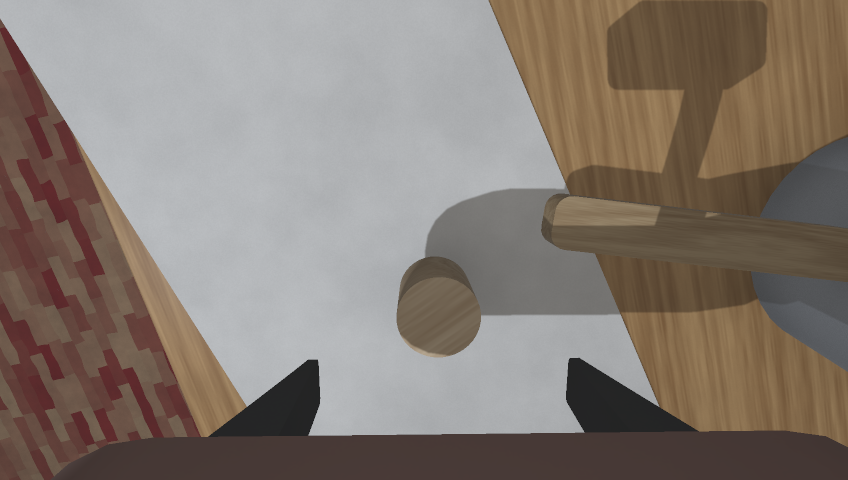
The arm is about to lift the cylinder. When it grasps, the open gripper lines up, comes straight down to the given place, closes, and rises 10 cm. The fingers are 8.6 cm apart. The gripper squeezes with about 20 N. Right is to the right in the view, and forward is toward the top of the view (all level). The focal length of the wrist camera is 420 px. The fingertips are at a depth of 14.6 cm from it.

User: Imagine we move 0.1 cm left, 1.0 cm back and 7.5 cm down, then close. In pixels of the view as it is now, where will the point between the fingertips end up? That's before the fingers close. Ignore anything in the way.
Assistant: (431, 323)

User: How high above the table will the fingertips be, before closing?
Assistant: 2.3 cm

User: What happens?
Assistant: It's held firmly, and lifts cleanly.

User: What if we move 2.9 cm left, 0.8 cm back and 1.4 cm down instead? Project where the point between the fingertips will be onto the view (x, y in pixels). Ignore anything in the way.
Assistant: (366, 380)

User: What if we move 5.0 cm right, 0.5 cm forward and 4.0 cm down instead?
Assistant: (550, 320)

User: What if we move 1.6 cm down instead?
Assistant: (441, 358)

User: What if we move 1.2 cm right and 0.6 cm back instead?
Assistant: (477, 394)

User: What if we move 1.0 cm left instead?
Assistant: (416, 379)

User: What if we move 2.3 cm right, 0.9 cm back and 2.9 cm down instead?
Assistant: (494, 363)
